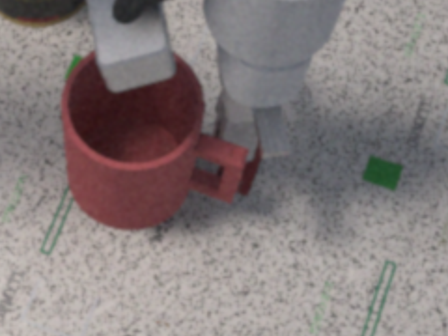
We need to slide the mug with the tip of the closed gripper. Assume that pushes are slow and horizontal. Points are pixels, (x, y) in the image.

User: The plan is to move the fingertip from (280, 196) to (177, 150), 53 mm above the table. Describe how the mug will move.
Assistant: It slides along with almost no turn.
